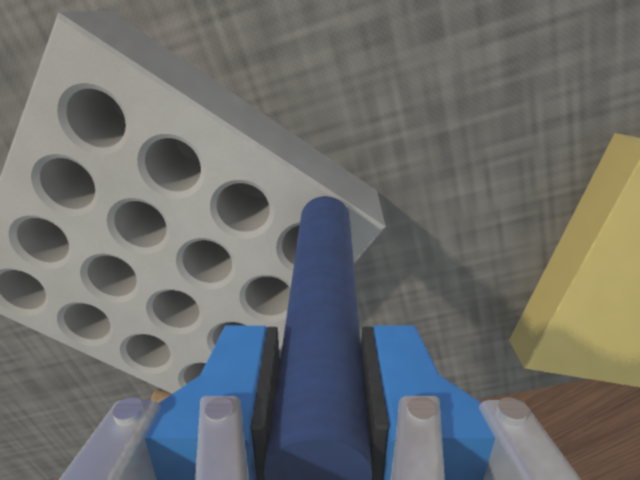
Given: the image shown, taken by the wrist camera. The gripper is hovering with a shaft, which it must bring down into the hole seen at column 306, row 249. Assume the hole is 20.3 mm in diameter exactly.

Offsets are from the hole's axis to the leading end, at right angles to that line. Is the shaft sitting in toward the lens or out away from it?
in
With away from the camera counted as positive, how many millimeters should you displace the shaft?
14.9 mm
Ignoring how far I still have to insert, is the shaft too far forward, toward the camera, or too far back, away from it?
It's too far forward.
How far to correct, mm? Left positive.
6.2 mm
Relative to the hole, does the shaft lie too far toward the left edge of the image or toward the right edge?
It lies too far toward the right edge.
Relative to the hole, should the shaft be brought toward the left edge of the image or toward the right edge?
It should be brought toward the left edge.
